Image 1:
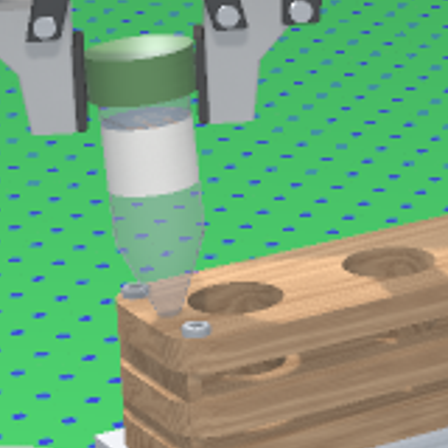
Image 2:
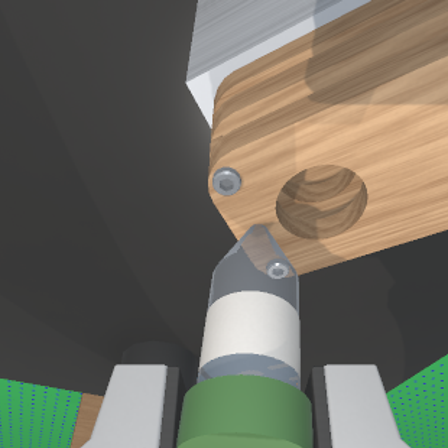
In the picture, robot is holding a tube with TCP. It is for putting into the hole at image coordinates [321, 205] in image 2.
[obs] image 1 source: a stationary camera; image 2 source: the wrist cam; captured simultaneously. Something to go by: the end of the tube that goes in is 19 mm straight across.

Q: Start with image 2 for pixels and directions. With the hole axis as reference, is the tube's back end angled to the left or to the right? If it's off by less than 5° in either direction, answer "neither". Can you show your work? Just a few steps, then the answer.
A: Tip at [258, 231]
50 mm back along its center line: [246, 419]
If it were straight, that would be at [262, 424]
The difference has a component of 14.4 px to the left
At about 5.59 px/mm, that's 14.4 / 5.59 = 2.6 mm
Its back end leans asin(2.6 / 50) = 3° that way, so its tip points to the right
Answer: neither

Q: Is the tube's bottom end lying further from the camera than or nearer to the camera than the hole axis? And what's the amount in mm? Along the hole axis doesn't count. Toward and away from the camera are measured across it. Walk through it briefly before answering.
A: Image 2: tip at [258, 231], hole at [321, 205]
Image 1: tip at [169, 313], hole at [235, 297]
Let g be the gap along the axis, d the offset away from image 2's camera, and s the offset to the right in image 2
s ≈ -15.1 mm
In image 2 it looks 3.1 mm out along the axis: 0.64 g + 0.76 d + 0.09 s = 3.1
In image 1 it looks -2.3 mm out along the axis: 0.94 g - 0.33 d + 0.05 s = -2.3
Solving: g = 0.3 mm, d = 5.6 mm
Answer: 5.6 mm further

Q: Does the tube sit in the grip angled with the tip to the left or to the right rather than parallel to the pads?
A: Right

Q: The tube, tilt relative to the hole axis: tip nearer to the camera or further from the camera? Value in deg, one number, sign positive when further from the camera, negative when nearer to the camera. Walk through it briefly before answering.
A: If it were straight, the tube would be seen about 42° from end-on
It's seen about 40° from end-on
Its back end leans 42 - 40 = 2° nearer to the camera, so its tip points further from the camera
Answer: +2
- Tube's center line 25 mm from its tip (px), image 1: [155, 199]
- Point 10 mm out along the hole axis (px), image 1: [233, 253]
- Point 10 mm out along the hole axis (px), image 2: [325, 236]
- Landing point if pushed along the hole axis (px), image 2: [258, 230]
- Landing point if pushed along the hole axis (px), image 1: [169, 314]

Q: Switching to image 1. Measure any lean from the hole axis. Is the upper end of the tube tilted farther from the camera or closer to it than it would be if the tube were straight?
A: farther

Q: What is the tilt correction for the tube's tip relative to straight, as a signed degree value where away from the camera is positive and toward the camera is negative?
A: +3°

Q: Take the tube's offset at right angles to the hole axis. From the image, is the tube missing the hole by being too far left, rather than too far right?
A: Yes

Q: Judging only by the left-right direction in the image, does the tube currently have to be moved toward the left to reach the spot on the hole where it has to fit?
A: No
